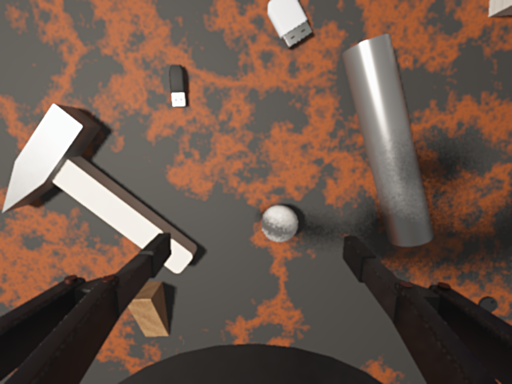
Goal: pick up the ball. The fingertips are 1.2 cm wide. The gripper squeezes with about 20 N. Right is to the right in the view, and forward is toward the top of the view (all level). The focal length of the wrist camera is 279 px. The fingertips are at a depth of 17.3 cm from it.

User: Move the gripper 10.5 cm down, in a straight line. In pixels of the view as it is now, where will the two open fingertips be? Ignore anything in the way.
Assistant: [204, 203] and [311, 205]

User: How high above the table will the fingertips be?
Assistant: 2.2 cm

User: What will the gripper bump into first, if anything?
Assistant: Nothing

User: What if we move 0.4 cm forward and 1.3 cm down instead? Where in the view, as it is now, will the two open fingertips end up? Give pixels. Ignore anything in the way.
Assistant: [177, 230] and [337, 233]

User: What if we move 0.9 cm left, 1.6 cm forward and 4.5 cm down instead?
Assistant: [176, 202] and [315, 204]

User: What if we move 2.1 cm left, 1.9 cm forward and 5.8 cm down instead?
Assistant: [166, 195] and [296, 197]

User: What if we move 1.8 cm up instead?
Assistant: [161, 256] and [352, 259]
